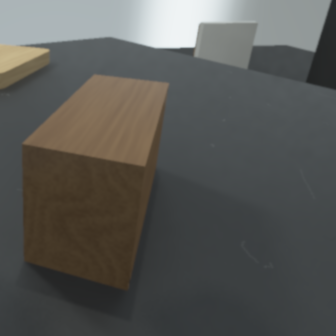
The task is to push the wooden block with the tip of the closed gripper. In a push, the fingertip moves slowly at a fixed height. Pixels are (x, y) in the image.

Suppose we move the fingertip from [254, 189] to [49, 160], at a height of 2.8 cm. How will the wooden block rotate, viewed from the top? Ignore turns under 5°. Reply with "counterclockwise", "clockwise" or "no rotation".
clockwise
